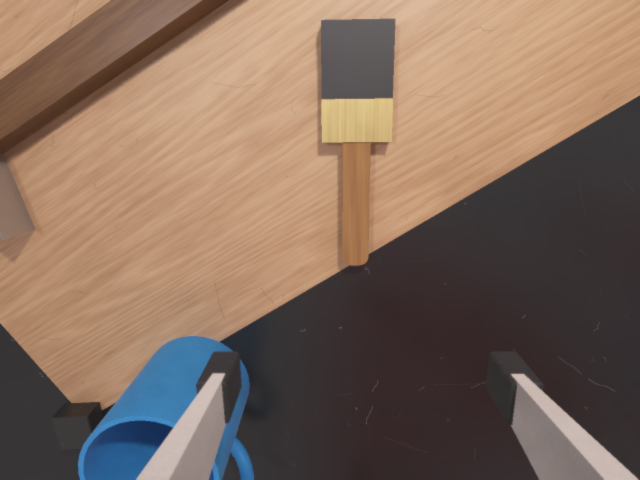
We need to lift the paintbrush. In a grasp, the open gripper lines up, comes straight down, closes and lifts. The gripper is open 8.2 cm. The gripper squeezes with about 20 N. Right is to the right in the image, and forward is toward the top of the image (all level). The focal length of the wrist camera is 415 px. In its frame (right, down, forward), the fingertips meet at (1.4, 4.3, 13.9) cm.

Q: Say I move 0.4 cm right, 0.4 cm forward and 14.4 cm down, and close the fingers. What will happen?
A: The fingers miss it, and close on air.

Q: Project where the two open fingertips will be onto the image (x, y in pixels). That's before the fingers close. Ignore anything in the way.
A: (291, 243) and (415, 242)
